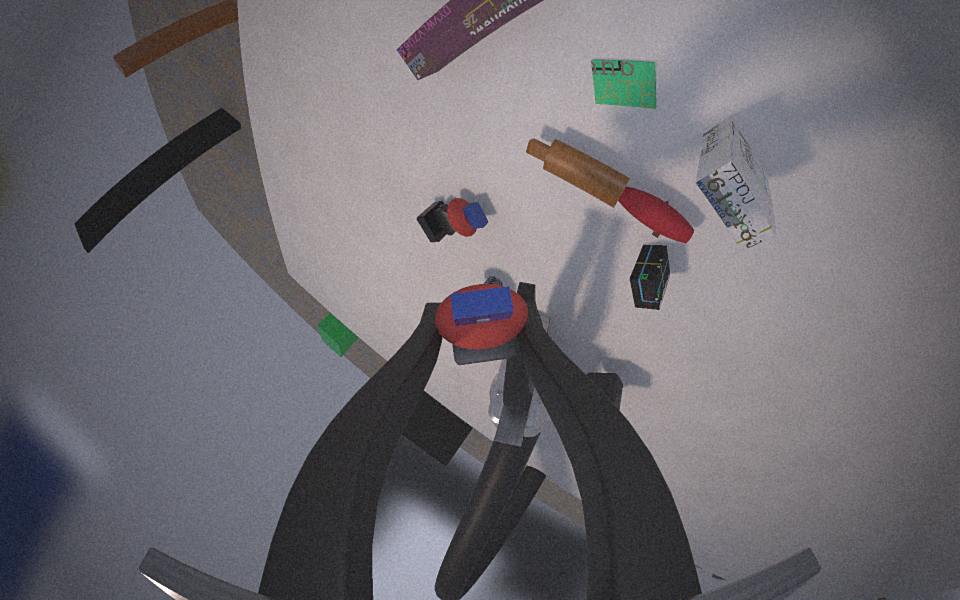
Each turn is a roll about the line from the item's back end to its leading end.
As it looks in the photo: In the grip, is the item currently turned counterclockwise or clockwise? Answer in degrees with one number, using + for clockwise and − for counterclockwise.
-8
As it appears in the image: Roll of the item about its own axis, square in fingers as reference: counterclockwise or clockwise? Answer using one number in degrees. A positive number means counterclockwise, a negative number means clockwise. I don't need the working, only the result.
8
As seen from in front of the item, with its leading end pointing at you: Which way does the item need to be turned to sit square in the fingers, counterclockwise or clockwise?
counterclockwise
